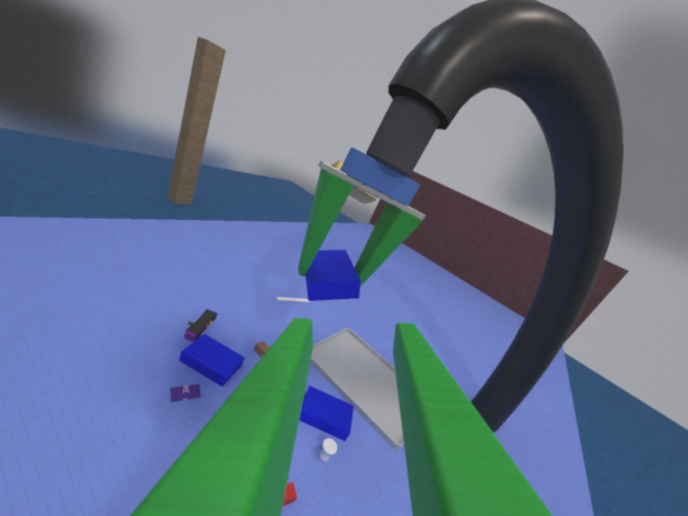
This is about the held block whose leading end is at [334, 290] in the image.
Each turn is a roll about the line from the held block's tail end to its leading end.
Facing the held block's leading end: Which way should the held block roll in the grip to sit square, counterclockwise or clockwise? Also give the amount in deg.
Clockwise, 25 degrees

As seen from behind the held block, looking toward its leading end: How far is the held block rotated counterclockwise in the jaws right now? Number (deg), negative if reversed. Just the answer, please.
-25

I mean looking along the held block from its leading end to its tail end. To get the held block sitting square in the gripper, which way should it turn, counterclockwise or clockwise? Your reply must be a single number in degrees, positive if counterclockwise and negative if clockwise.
-25

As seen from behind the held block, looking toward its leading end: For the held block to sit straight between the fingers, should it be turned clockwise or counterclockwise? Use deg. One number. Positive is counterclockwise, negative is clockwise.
25
